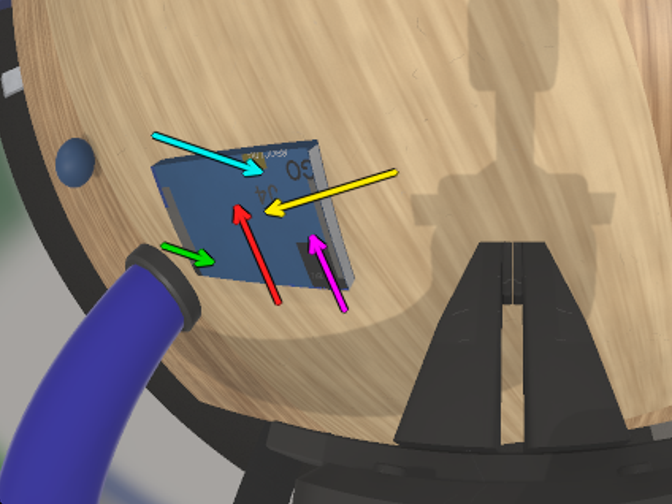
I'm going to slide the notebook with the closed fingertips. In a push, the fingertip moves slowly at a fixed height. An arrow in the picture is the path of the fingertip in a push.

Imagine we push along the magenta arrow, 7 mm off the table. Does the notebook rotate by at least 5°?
Yes
